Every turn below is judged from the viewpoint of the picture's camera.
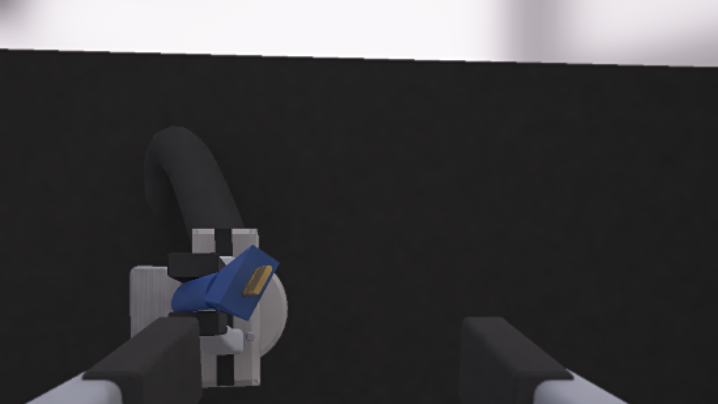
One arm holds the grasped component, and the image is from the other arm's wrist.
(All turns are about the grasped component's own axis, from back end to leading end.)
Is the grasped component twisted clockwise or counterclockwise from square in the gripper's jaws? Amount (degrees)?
clockwise, 30.6 deg
